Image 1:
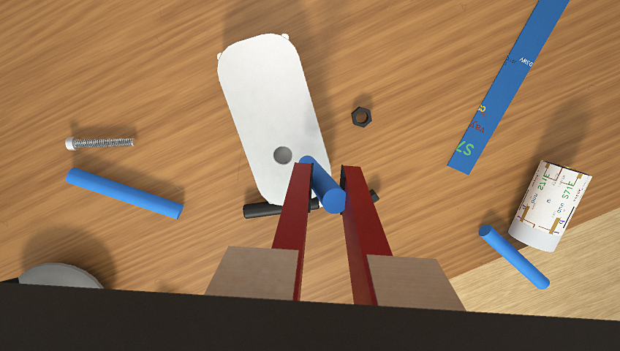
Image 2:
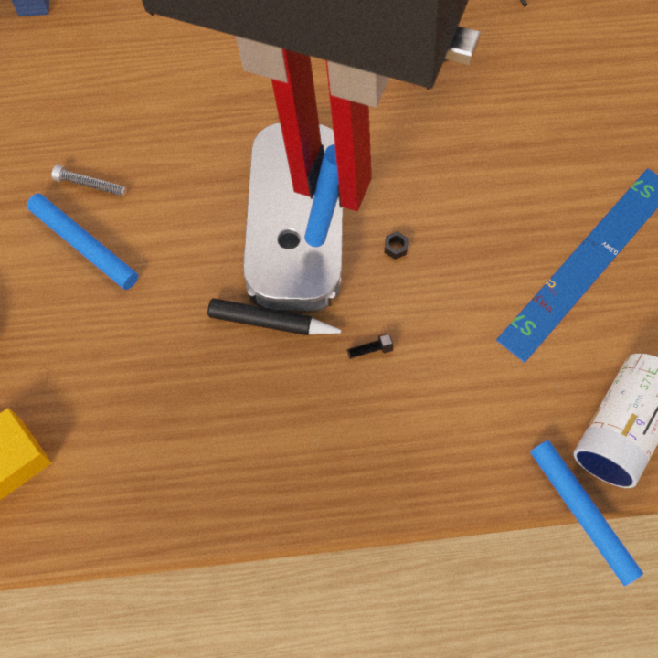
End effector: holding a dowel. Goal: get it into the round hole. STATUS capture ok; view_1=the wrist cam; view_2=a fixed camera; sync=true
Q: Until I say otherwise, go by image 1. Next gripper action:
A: Swing the dowel's rear end 7° left and 2° down in the image, pivoting on its tip. Shift the dowel 15.9 mm left and 2.5 mm up in the image. Then slide it straight in.
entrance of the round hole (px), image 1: (282, 155)
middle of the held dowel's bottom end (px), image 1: (307, 164)
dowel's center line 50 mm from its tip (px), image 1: (322, 184)
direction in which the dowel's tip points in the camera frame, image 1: [-0.18, -0.24, 0.95]
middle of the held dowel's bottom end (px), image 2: (315, 237)
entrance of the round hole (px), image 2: (288, 238)
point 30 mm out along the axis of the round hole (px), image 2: (287, 211)
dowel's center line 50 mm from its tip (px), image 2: (328, 187)
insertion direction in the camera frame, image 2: [-0.02, 0.38, 0.93]
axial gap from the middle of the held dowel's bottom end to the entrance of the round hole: 15.0 mm
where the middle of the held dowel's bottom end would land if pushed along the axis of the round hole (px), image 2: (315, 250)
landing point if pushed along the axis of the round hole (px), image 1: (306, 158)
